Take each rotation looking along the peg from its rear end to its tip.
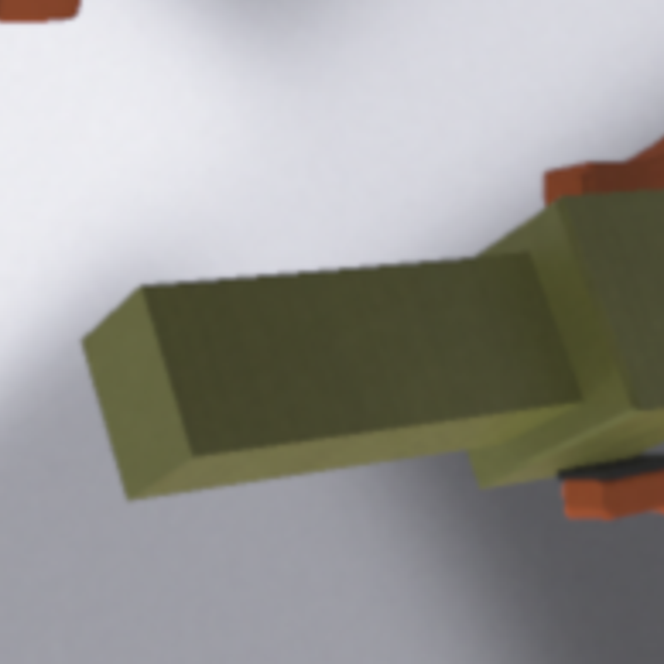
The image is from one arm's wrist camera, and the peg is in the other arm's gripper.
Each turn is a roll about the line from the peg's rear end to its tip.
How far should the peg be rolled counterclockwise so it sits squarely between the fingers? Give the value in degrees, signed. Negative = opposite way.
20
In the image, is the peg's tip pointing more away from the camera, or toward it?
Toward
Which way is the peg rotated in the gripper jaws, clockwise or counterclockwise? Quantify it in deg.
Clockwise, 20°
